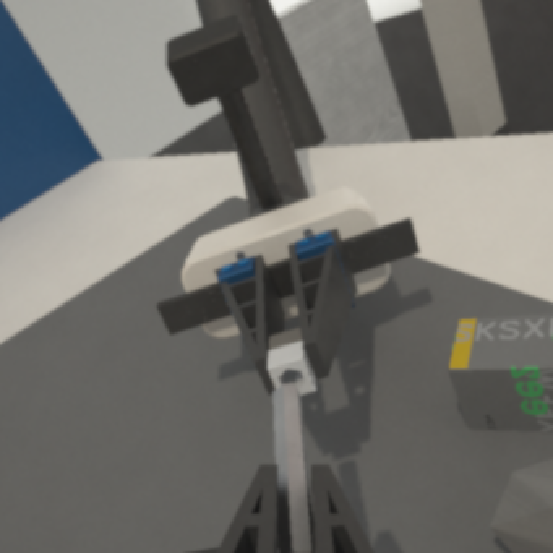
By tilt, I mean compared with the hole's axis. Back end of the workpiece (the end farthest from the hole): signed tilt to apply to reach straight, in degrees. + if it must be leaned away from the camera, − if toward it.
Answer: -8°

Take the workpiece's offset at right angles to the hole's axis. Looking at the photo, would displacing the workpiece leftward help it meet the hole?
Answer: No

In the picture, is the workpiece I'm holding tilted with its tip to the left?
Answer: Yes

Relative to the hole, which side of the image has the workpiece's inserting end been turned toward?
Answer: Left
